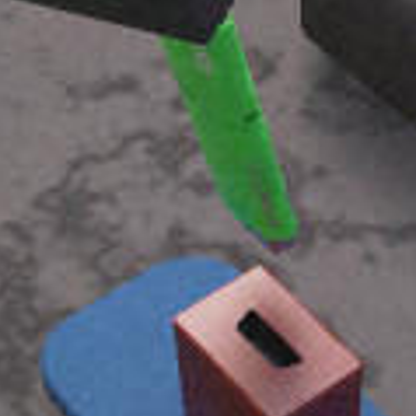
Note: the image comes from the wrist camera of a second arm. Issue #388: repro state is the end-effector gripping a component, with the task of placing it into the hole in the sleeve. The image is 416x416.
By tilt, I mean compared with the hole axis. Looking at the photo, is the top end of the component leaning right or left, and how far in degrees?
Left, 10.2°
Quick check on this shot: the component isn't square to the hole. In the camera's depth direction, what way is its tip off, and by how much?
Away from the camera, 6.3°
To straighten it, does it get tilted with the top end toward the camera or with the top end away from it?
Top away
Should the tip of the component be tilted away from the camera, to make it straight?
No
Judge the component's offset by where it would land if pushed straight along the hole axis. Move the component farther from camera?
No
